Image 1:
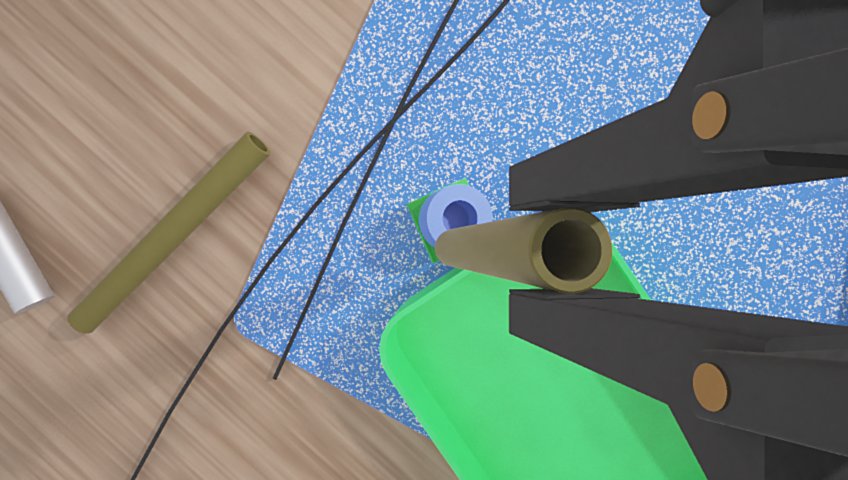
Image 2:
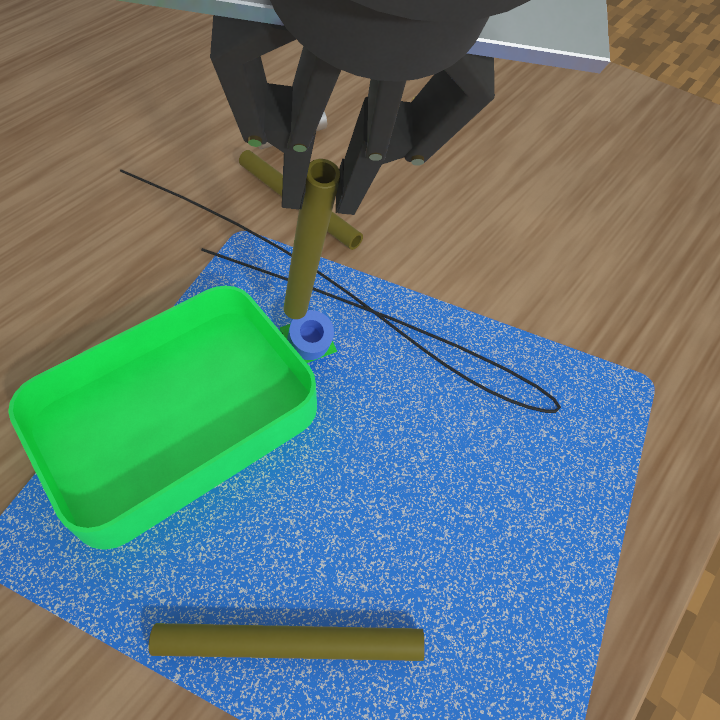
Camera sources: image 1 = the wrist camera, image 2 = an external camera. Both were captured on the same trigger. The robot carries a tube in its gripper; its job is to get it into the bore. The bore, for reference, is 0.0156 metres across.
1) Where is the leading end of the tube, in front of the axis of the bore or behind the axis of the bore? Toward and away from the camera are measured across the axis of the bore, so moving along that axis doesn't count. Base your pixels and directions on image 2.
behind
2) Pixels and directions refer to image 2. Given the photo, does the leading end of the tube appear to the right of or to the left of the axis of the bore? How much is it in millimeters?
14.2 mm left
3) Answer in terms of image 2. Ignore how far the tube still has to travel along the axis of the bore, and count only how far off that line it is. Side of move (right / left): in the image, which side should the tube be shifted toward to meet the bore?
Right
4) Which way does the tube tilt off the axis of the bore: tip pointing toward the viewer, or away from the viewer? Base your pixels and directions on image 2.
toward
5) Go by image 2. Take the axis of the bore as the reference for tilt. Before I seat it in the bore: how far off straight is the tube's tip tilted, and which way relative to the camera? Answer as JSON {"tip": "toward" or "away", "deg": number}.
{"tip": "toward", "deg": 5}
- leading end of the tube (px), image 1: (453, 247)
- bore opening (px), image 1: (460, 218)
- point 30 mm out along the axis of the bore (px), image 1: (479, 214)
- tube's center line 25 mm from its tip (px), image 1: (464, 248)
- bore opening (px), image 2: (311, 331)
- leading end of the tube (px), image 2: (295, 308)
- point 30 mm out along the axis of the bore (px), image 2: (317, 316)
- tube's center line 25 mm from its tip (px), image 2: (299, 290)
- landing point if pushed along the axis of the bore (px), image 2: (292, 318)
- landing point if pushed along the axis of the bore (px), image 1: (442, 247)
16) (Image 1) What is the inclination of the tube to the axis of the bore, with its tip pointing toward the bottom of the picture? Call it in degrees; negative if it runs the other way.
0
